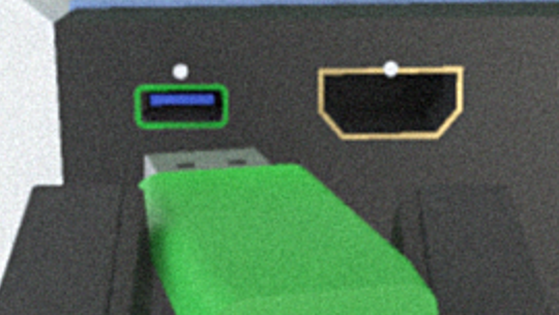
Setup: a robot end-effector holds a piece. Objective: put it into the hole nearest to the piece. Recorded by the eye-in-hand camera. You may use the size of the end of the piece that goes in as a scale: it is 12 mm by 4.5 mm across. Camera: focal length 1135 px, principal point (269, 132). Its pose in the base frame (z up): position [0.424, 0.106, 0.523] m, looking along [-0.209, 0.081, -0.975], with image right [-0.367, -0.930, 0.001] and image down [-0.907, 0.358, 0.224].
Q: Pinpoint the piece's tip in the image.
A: (201, 171)

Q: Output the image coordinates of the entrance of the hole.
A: (181, 106)

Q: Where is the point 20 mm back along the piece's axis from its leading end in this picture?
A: (243, 226)

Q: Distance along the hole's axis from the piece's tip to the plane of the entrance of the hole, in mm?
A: Unclear when looking along the axis: probably 52 to 70 mm. A side view would help.

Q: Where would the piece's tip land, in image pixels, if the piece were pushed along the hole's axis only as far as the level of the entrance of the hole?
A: (221, 80)

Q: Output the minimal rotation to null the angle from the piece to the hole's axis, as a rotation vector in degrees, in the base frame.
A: [-13, 5, 0]

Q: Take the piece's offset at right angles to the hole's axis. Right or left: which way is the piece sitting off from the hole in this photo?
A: right

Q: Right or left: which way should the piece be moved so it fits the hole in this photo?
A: left

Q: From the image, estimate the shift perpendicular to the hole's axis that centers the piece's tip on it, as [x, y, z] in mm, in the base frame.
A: [-1.5, 7.2, 0.0]

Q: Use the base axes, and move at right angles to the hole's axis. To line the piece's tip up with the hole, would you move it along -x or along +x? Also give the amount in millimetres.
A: 1.5 mm -x

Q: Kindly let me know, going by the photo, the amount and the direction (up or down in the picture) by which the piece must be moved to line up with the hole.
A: Down, 4.1 mm

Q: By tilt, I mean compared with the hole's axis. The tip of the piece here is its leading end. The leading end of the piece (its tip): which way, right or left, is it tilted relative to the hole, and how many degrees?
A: Left, 14°

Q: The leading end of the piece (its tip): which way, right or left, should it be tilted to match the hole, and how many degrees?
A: Right, 14°
